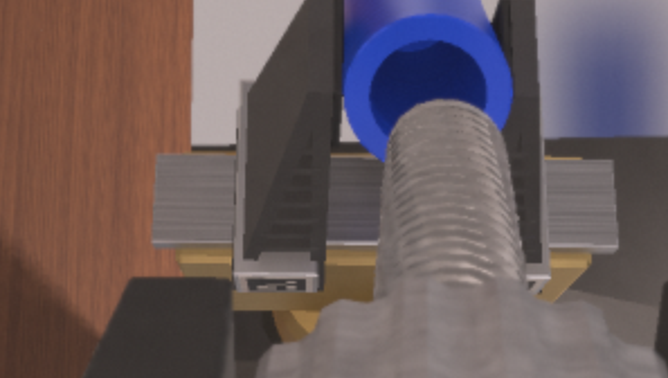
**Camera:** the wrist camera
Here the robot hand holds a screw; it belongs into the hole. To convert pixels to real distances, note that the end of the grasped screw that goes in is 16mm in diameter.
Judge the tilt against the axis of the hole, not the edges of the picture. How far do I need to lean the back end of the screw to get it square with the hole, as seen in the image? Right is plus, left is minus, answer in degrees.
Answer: 4°
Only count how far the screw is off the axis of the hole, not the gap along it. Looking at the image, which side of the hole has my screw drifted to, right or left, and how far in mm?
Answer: Right, 0.6 mm
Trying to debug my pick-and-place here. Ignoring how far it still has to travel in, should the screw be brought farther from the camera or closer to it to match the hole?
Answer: Closer
